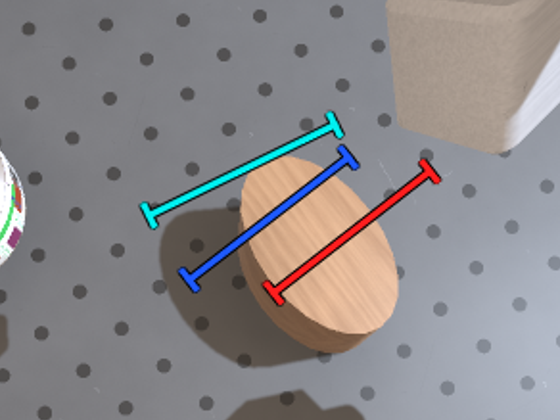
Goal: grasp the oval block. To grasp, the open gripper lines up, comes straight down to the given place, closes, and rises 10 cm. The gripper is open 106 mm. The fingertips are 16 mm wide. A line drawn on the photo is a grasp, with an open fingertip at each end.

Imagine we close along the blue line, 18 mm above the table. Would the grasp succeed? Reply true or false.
true
